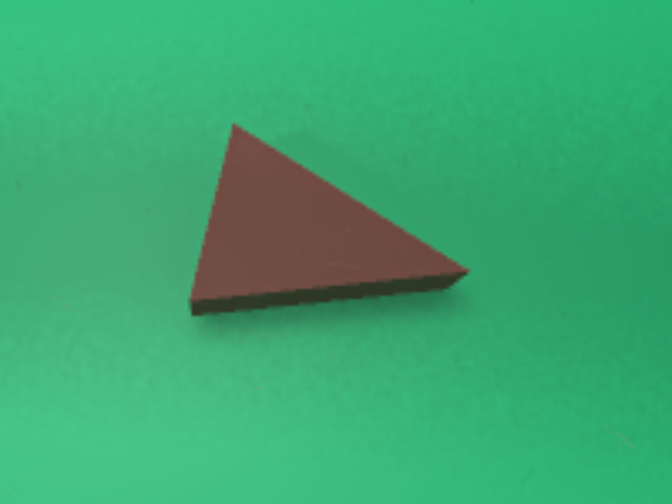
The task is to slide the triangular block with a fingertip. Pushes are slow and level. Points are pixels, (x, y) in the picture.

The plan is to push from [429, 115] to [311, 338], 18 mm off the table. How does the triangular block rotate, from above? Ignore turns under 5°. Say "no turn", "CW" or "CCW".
CW
